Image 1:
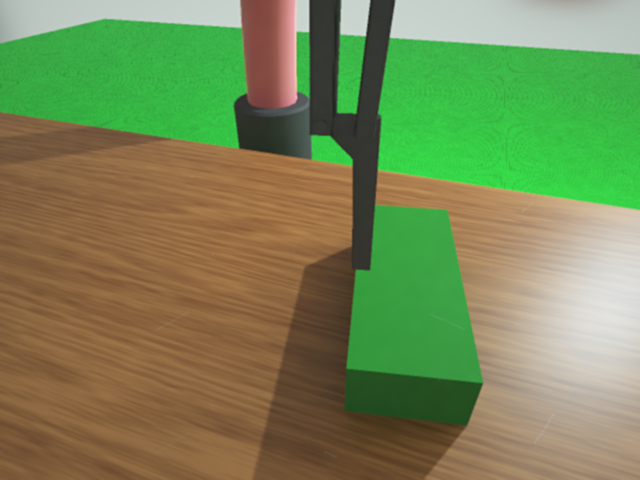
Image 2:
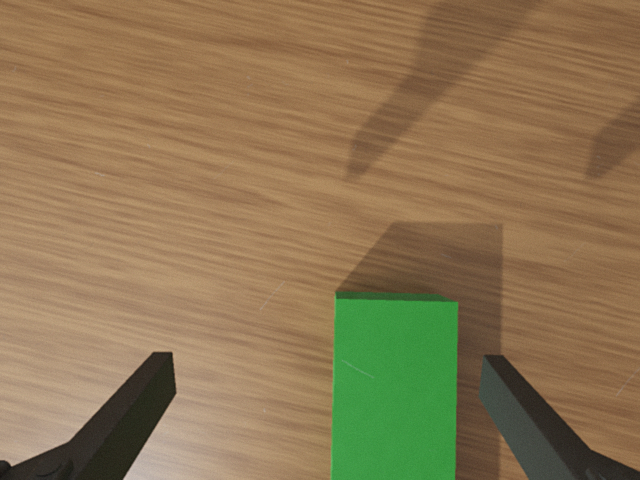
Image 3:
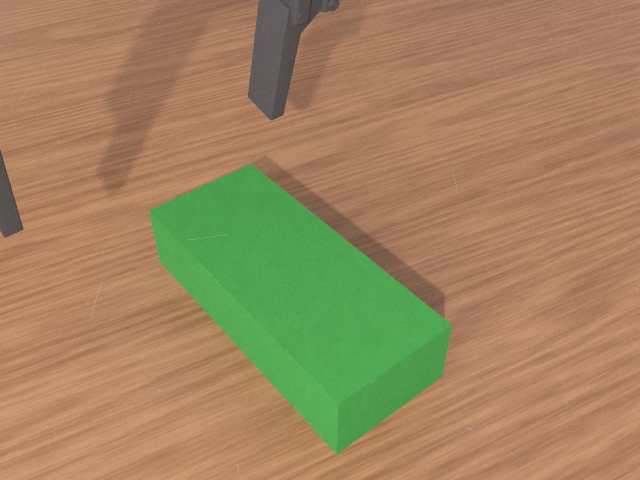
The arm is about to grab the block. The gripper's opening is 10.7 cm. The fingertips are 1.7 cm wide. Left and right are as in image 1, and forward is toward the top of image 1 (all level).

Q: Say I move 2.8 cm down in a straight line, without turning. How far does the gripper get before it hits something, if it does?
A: All the way
